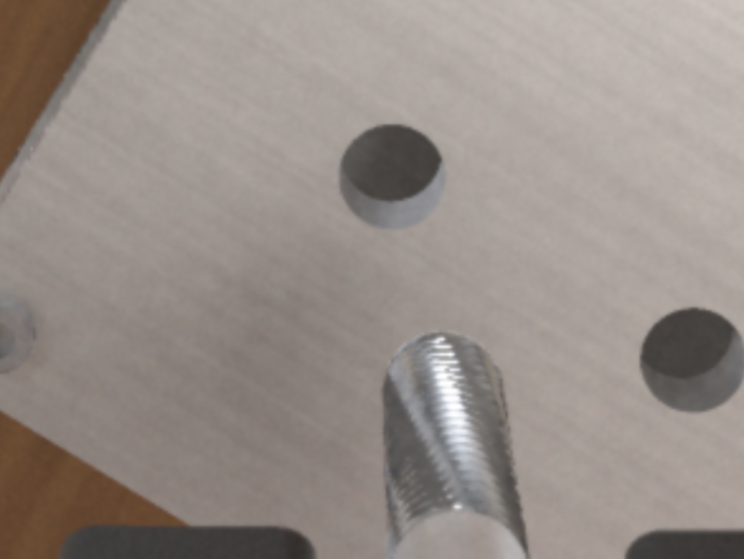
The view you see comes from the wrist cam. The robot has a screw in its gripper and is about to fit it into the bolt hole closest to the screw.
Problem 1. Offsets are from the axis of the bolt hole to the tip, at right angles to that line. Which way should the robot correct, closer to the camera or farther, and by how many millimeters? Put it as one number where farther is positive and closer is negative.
-2.2 mm

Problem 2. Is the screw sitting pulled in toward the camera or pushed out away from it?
Pushed out away from the camera, 2.2 mm.

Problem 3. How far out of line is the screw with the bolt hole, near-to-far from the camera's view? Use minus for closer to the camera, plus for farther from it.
+2.2 mm

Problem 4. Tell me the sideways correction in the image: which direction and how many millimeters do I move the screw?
Left, 2.7 mm

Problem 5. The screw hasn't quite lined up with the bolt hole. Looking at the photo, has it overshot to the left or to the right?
It has overshot to the right.
